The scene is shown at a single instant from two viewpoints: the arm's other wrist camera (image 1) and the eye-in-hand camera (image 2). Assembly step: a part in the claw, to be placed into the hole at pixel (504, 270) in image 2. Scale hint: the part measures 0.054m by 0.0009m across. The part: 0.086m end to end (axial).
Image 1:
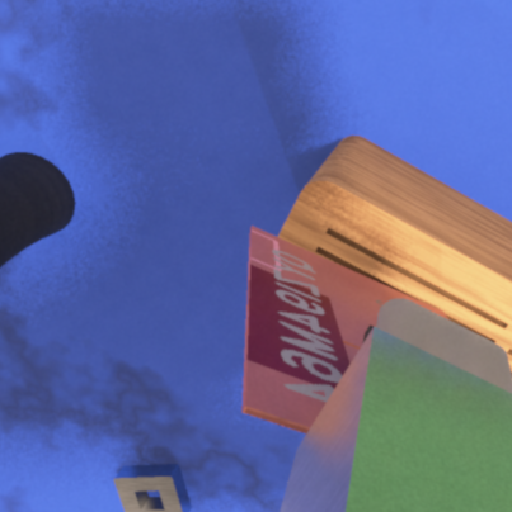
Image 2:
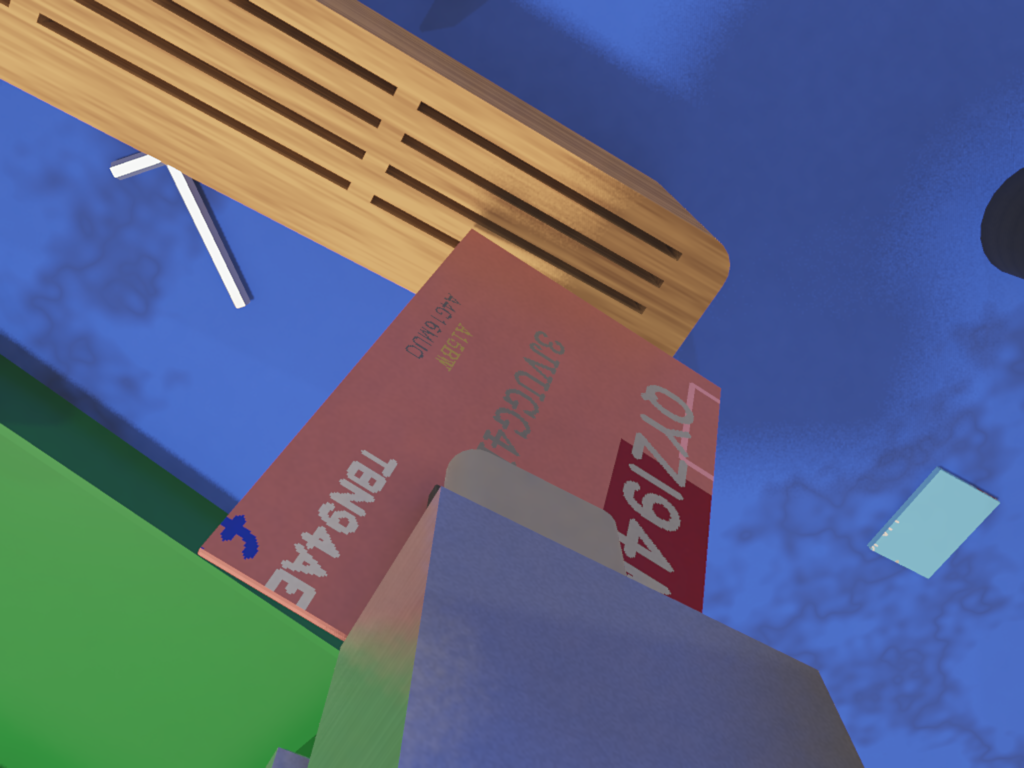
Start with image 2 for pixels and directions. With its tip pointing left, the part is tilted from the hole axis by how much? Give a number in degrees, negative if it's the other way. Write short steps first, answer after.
Tip at (596, 310)
30 mm back along its center line: (563, 395)
If it were straight, that would be at (624, 379)
The difference has a component of 62.7 px left
At about 6.69 px/mm, that's 62.7 / 6.69 = 9.4 mm
Its rear end leans asin(9.4 / 30) = 18° that way, so its tip points right
Final answer: -18

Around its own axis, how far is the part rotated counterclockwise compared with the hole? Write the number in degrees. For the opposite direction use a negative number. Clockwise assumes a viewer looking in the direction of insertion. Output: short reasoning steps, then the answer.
Across its tip, its midline runs from (477, 233) to (713, 385)
Matched to the hole, that would run from (477, 233) to (713, 385)
So it's rolled about 0°
Final answer: 0

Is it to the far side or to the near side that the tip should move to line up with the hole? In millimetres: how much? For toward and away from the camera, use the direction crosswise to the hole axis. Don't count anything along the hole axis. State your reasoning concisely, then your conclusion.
Image 2: tip at (596, 310), hole at (504, 270)
Image 1: tip at (352, 272), hole at (419, 279)
Let g be the gap along the axis, d the offset away from image 2's camera, and s the offset to the right in image 2
s ≈ 14.4 mm
In image 2 it looks 9.1 mm out along the axis: 0.3 g + 0.94 d - 0.15 s = 9.1
In image 1 it looks 0.2 mm out along the axis: 0.43 g - 0.84 d + 0.35 s = 0.2
Solving: g = 7.5 mm, d = 9.6 mm
Final answer: 9.6 mm to the near side

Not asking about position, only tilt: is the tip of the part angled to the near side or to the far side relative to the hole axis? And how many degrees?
2 deg to the near side

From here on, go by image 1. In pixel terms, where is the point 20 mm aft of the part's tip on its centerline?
(365, 299)

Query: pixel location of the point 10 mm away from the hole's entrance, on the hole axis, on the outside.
(417, 296)

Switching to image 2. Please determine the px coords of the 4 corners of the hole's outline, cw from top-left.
(377, 196), (626, 331), (621, 338), (373, 204)

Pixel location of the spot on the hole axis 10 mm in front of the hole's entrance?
(506, 287)

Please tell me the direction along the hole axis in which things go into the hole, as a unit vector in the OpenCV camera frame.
[-0.04, -0.42, 0.91]

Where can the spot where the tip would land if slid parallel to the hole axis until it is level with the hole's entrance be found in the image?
(591, 296)

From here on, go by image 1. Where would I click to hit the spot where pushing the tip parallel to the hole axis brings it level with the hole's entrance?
(356, 260)

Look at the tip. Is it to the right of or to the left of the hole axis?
left

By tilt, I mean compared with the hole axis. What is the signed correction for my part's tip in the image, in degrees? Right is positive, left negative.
15°

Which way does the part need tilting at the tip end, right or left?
Right
